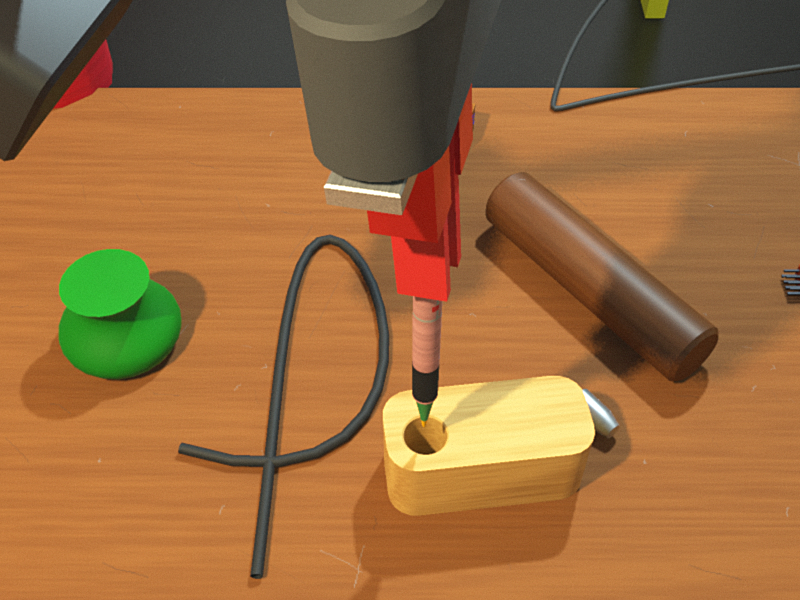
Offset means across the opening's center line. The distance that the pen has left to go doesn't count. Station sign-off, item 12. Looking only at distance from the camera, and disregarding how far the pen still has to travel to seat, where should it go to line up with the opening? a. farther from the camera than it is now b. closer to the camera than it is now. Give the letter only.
a
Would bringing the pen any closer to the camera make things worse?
Yes
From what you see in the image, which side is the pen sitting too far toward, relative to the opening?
The left
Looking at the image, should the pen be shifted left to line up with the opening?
No
